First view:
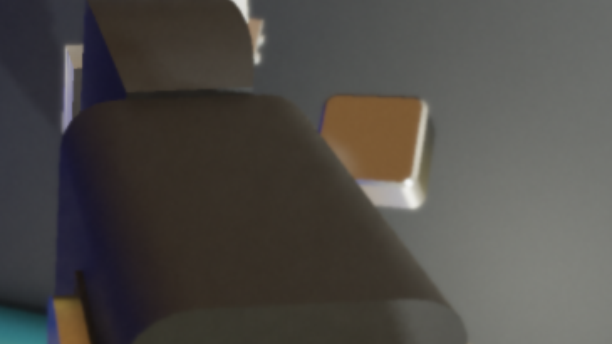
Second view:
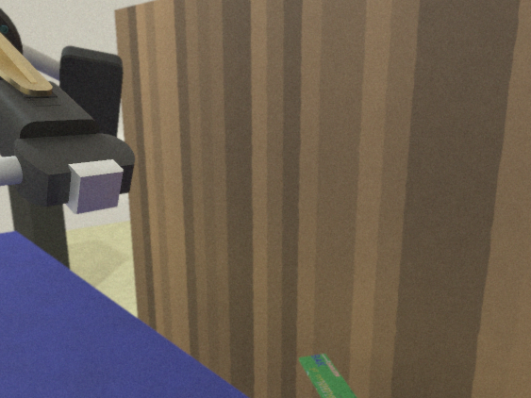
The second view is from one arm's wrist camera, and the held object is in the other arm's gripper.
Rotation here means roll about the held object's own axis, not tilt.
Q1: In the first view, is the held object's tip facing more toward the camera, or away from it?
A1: away
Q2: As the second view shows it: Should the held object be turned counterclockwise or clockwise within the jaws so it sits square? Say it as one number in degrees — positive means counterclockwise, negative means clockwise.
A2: 0.0
